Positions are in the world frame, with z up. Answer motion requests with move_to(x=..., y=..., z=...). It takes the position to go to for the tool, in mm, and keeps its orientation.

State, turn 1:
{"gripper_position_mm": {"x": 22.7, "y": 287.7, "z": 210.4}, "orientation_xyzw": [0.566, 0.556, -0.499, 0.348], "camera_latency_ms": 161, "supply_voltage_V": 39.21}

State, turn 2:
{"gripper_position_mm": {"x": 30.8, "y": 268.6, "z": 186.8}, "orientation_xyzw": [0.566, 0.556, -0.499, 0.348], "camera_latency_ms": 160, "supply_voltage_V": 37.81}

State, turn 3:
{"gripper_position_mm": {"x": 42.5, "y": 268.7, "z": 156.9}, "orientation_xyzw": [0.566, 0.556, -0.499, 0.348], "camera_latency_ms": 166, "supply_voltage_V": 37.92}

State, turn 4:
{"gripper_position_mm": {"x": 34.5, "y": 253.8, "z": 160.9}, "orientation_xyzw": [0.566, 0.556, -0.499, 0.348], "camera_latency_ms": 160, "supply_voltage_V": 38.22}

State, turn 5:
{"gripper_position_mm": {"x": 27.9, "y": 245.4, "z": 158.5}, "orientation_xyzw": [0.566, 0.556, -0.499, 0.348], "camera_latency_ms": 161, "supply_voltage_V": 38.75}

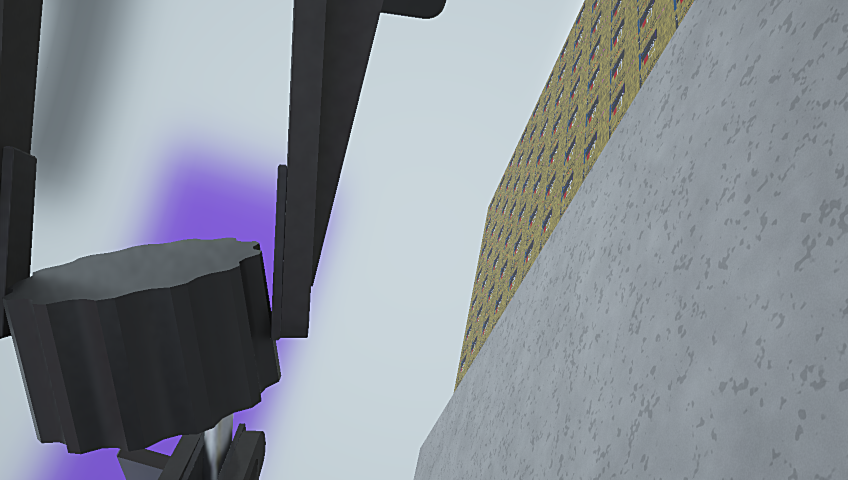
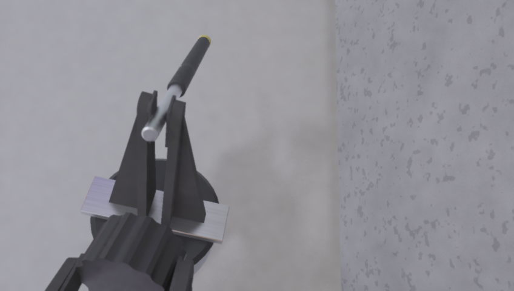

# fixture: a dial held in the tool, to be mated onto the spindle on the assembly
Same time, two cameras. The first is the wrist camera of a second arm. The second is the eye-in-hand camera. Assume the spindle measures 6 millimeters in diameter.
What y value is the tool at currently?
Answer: 245.4
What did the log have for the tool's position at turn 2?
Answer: {"x": 30.8, "y": 268.6, "z": 186.8}
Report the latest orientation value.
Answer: [0.566, 0.556, -0.499, 0.348]
